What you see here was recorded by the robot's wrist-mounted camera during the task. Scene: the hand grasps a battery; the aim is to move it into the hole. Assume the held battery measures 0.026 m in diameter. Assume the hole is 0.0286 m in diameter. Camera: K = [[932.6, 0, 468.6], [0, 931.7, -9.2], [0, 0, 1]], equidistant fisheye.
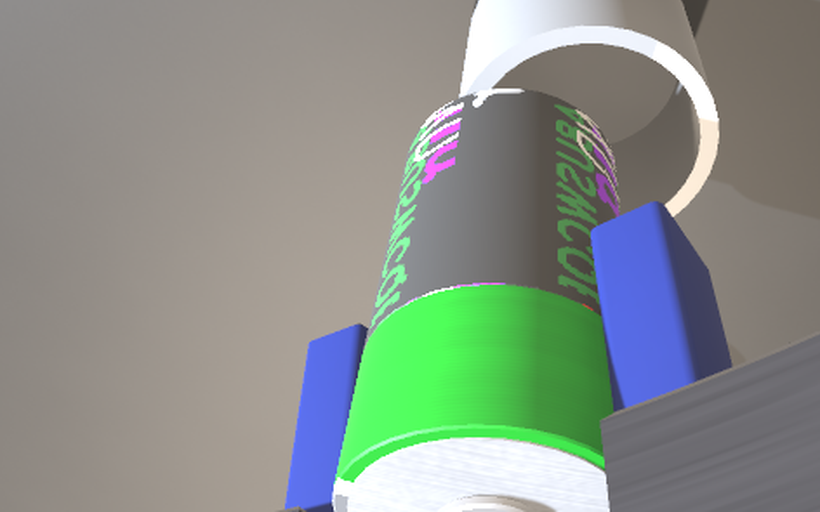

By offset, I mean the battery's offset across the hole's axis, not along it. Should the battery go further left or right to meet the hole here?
right
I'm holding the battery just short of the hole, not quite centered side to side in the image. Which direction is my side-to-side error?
Leftward.
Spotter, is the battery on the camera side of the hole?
No
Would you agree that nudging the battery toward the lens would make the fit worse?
No
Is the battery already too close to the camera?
No
